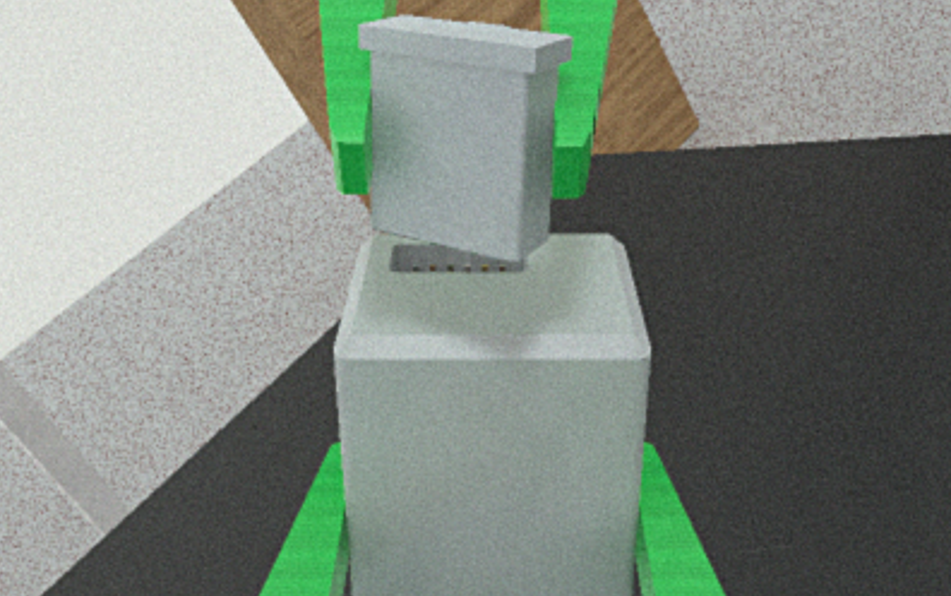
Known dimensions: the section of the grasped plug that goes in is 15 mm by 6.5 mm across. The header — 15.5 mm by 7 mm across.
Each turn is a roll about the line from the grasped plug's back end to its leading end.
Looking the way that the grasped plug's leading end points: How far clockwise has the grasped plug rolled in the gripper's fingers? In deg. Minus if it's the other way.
28

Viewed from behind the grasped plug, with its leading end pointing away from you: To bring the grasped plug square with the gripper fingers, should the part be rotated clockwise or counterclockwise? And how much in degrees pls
counterclockwise, 28 degrees

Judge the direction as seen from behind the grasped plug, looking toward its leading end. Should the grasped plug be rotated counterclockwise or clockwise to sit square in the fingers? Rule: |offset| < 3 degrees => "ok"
counterclockwise

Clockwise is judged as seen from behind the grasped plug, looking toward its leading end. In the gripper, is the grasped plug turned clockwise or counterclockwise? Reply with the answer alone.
clockwise
